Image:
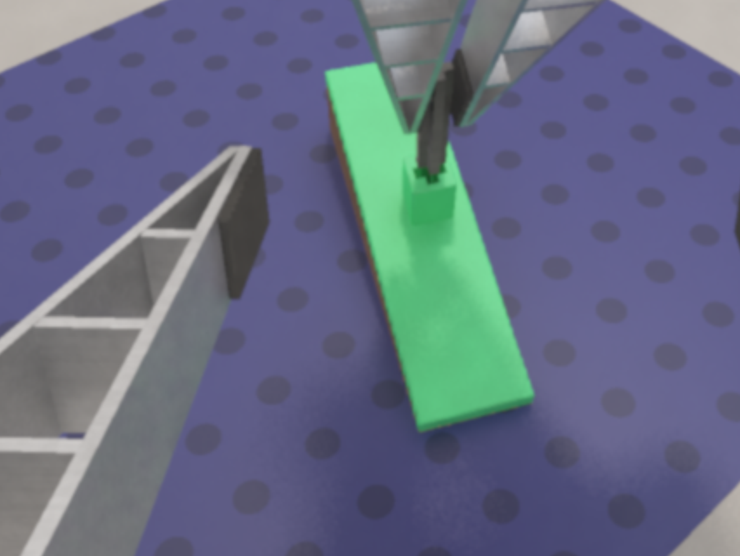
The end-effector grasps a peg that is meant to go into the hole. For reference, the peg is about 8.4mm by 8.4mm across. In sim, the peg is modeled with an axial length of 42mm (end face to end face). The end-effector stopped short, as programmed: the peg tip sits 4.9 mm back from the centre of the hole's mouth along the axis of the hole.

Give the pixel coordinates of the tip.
[430, 162]

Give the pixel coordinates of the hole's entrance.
[429, 170]

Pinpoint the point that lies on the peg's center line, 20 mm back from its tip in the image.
[433, 119]

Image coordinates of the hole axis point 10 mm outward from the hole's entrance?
[431, 150]

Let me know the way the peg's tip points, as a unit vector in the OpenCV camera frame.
[-0.08, 0.57, 0.82]

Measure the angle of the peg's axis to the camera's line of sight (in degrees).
35

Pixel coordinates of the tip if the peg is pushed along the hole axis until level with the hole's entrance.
[430, 171]

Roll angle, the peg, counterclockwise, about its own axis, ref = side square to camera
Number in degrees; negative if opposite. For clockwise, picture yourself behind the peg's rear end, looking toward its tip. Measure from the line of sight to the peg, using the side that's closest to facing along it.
18

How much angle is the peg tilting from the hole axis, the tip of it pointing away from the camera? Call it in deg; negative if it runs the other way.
0

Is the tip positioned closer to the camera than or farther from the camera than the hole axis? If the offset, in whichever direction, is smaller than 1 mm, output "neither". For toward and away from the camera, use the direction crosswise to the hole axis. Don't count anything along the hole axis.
neither
